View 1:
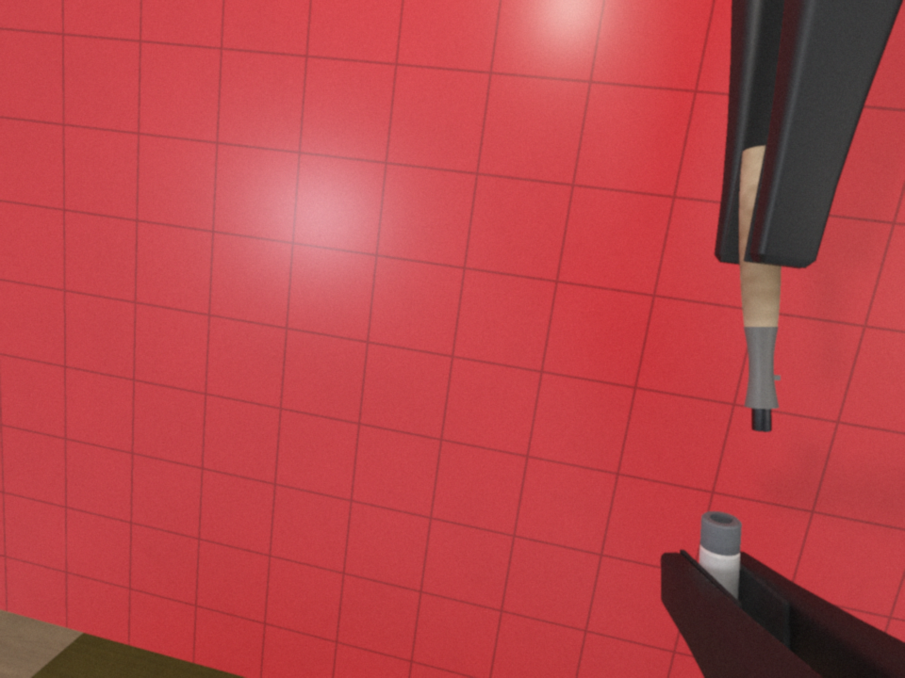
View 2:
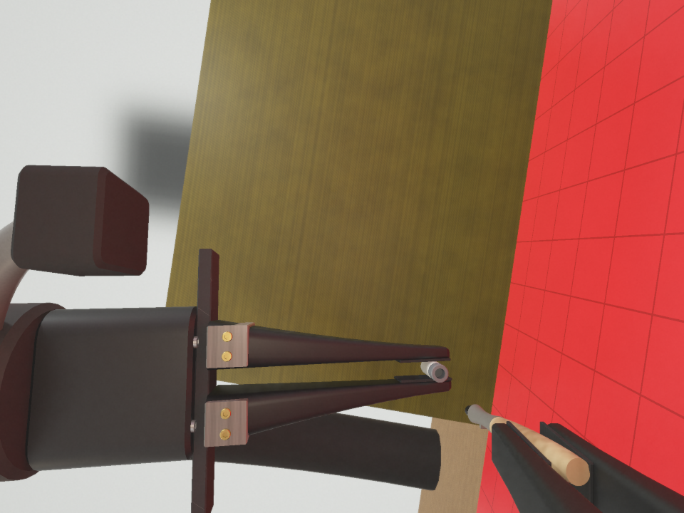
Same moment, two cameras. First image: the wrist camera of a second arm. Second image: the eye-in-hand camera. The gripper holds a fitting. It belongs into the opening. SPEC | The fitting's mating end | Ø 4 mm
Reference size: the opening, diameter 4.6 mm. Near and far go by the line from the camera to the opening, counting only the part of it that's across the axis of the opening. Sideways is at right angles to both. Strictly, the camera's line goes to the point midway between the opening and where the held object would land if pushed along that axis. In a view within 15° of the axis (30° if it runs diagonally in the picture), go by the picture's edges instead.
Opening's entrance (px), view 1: [721, 518]
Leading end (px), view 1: [761, 430]
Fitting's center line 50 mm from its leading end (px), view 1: [759, 208]
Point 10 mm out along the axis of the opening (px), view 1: [723, 474]
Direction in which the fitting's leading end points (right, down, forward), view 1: [0.01, 1.00, 0.01]
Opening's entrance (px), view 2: [440, 373]
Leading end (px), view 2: [469, 410]
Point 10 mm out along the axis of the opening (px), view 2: [446, 377]
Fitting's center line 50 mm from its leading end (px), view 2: [546, 453]
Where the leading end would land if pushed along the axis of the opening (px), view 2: [456, 400]
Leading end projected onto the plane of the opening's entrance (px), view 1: [757, 503]

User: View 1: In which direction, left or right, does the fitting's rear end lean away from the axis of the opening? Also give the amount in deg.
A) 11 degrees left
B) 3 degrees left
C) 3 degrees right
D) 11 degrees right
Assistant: B

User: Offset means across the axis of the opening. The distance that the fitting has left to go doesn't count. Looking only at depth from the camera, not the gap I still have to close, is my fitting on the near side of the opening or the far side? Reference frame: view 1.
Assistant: It's on the far side.

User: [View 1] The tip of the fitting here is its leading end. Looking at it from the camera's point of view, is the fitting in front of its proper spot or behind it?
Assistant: behind

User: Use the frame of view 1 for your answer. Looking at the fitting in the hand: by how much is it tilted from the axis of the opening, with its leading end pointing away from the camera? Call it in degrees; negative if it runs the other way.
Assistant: -5

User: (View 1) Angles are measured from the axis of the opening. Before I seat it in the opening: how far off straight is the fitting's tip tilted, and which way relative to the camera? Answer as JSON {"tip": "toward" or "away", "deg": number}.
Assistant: {"tip": "toward", "deg": 5}

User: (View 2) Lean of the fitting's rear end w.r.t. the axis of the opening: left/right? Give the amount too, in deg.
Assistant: Right, 6 degrees

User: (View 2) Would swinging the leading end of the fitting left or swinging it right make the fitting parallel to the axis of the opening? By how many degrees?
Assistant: Right, 6 degrees
